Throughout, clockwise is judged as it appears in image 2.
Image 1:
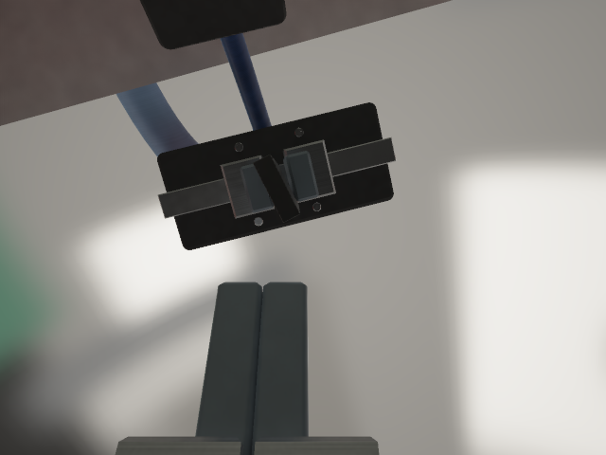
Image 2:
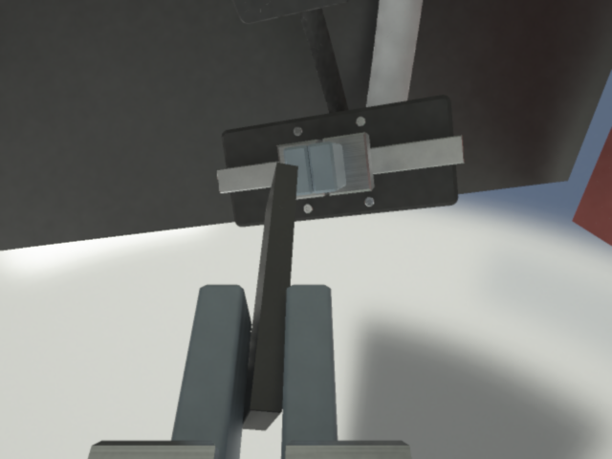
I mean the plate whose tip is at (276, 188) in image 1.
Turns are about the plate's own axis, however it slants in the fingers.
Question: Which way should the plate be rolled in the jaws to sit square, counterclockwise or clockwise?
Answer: counterclockwise
